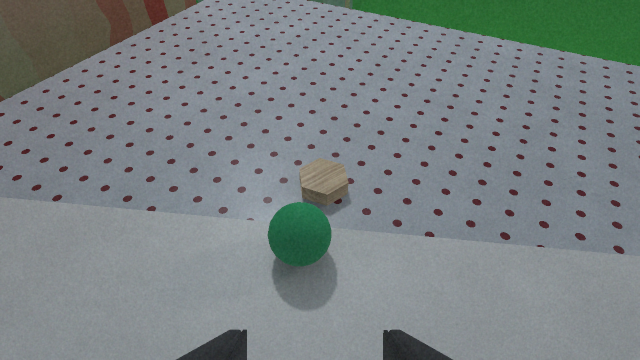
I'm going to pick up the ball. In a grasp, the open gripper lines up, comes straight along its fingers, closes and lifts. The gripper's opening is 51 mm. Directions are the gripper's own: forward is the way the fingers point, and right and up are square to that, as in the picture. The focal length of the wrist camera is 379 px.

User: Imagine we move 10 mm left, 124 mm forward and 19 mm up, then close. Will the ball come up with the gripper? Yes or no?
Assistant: Yes

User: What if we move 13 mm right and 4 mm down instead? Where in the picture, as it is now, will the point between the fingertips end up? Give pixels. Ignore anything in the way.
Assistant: (349, 355)

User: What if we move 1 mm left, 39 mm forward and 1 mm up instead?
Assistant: (312, 307)

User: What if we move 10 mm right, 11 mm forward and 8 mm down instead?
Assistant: (339, 353)

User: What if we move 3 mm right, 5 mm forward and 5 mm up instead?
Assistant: (324, 328)

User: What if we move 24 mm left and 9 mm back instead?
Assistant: (246, 356)
